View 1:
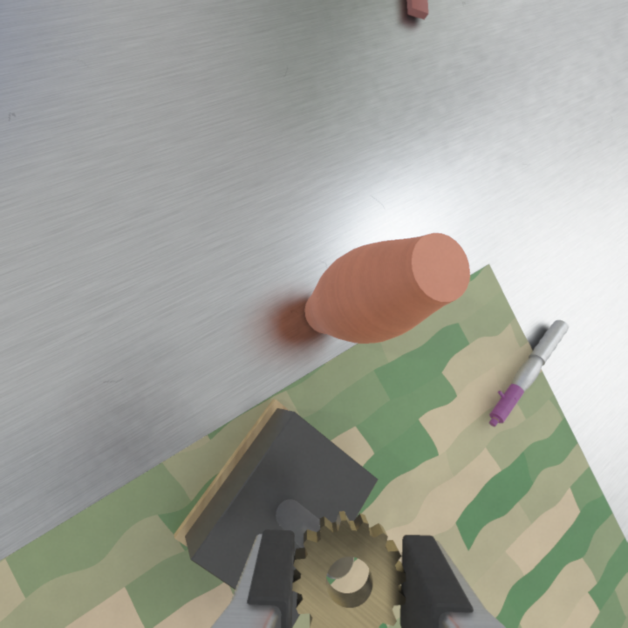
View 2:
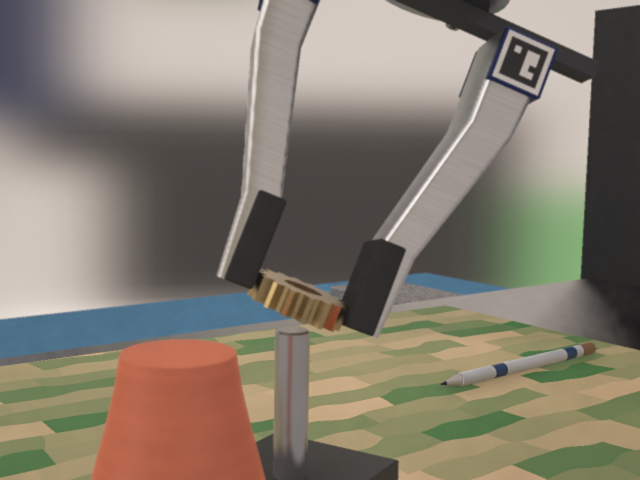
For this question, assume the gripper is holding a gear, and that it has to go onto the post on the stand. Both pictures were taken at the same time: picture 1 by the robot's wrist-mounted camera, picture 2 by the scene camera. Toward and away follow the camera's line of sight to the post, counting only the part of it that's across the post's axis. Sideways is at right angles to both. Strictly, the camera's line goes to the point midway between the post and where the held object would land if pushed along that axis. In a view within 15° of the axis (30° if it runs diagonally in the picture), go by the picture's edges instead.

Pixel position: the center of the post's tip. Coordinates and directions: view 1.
x=339, y=560

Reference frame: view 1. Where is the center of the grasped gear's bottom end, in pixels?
x=346, y=568

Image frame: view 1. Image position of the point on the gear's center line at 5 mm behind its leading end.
x=348, y=577

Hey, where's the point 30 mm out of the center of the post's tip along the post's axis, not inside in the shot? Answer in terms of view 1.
x=398, y=615

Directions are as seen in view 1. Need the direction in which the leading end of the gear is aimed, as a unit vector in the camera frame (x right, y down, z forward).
[0.00, 0.16, 0.99]

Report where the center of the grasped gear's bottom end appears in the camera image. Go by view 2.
x=293, y=311

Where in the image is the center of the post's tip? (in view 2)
x=292, y=329

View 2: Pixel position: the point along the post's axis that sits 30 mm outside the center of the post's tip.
x=293, y=228

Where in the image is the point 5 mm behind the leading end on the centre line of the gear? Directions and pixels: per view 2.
x=300, y=295

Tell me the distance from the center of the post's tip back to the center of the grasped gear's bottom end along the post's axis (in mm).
5.5 mm

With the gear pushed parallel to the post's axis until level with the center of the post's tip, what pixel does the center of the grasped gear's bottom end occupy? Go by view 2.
x=293, y=329

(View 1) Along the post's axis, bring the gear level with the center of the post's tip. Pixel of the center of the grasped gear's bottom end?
x=338, y=560

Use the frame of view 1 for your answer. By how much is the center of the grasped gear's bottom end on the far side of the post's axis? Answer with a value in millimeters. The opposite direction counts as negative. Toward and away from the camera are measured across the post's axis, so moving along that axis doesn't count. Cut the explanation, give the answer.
-0.1

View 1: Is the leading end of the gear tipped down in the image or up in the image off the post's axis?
up

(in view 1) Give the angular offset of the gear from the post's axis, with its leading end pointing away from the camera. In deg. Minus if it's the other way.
16

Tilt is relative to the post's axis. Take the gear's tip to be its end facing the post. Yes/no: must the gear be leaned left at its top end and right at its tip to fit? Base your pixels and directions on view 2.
yes

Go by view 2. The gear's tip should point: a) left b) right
b
